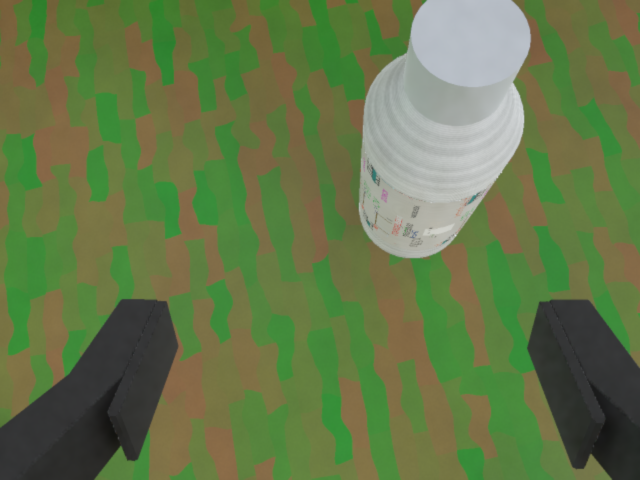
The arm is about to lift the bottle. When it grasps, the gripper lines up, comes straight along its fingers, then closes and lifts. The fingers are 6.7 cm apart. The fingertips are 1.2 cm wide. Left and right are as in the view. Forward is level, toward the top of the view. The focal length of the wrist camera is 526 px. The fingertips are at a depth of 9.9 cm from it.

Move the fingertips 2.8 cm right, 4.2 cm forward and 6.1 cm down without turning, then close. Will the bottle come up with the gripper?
No

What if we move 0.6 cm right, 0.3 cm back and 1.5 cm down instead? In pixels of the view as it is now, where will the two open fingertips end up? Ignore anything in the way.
[222, 346] and [540, 348]
